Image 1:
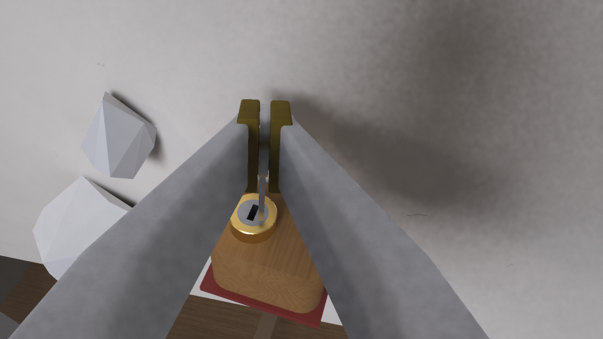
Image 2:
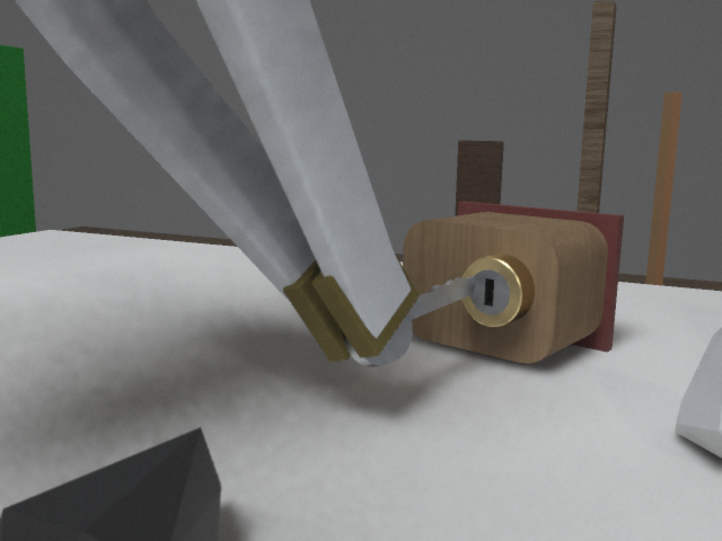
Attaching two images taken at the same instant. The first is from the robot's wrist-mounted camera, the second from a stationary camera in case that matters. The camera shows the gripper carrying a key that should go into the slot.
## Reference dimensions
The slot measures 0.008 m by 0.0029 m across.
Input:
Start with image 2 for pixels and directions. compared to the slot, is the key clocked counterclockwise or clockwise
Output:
counterclockwise
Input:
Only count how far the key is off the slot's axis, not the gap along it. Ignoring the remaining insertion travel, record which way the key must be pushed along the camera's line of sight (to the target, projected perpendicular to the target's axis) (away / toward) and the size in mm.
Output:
Toward, 3.0 mm
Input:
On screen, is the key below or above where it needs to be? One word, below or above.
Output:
above
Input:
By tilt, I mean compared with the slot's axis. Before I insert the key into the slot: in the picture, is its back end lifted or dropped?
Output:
Dropped
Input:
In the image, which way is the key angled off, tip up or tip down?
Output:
Tip up
